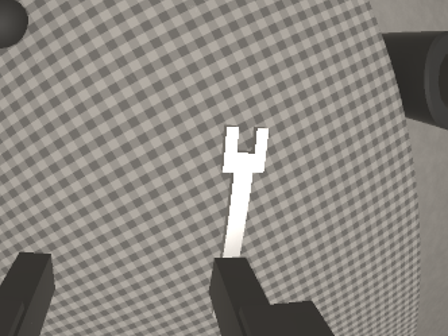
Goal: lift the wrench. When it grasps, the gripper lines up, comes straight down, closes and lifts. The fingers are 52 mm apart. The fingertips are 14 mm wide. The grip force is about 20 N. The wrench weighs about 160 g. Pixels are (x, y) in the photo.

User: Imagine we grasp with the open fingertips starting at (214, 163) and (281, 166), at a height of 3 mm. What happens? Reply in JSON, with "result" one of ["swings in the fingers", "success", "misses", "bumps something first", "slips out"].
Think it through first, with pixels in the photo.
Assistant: Way in: clear.
The fingers overlap it by 6 mm from their tips.
Width at the pads: 30 mm
Once gripped, the pads press on it head-on.
Weight: about 160 g
Center of mass: (234, 225), 47 mm horizontally from the middle of where it's gripped
The pads can hold that.
Answer: {"result": "success"}
